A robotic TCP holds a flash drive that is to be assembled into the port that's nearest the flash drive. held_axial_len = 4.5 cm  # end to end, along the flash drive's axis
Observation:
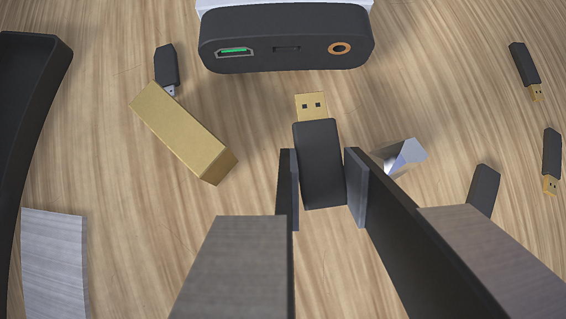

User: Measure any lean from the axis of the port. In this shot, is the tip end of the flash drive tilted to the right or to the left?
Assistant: It's tilted to the left.
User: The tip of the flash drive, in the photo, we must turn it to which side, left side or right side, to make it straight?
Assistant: right
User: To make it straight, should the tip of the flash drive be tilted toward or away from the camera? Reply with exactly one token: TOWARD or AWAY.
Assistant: AWAY
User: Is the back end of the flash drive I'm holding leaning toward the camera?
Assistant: No.
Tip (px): [308, 94]
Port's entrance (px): [286, 49]
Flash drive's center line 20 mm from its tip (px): [316, 142]
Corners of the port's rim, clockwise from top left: [272, 46], [301, 45], [300, 51], [272, 52]
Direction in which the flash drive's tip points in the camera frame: [-0.13, -0.98, 0.17]
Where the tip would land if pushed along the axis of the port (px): [304, 48]
